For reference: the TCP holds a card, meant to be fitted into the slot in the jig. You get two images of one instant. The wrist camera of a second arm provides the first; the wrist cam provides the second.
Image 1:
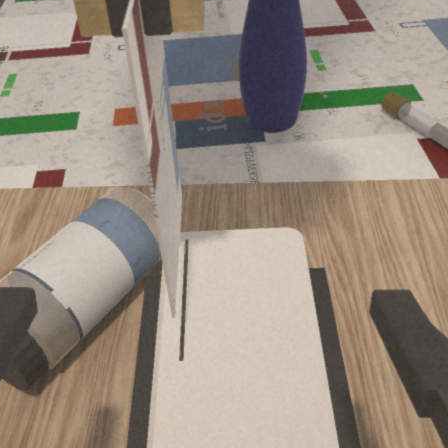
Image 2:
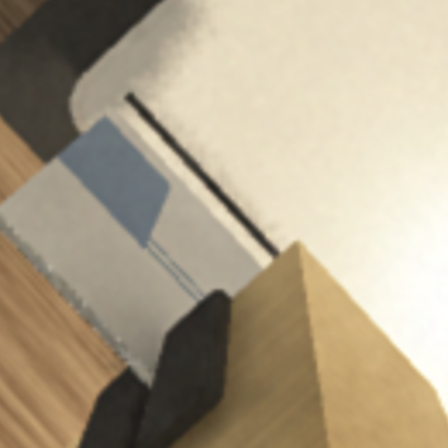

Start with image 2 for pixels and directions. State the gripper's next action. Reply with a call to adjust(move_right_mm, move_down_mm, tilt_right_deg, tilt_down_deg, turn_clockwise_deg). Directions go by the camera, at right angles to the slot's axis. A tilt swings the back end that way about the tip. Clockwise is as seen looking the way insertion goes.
adjust(0.2, 0.0, 0, 0, 0)
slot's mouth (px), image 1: (184,294)
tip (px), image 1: (177,251)
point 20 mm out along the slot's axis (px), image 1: (178,254)
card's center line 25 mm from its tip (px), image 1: (169,191)
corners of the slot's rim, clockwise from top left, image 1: (184,241), (188,241), (183,358), (179,358)
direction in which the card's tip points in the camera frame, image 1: [0.04, 0.72, 0.69]
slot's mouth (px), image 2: (257,235)
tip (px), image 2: (255,263)
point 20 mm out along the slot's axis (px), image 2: (257,261)
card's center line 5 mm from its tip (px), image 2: (255,270)
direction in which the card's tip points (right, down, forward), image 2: [-0.01, -0.15, 0.99]
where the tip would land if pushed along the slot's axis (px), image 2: (256,235)
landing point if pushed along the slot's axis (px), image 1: (183,293)
